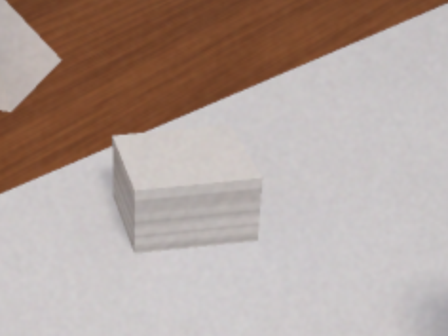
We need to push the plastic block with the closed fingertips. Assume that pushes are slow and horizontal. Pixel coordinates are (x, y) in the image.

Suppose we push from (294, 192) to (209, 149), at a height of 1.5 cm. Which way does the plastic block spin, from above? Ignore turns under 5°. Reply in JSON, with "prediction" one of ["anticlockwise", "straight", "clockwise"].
{"prediction": "anticlockwise"}
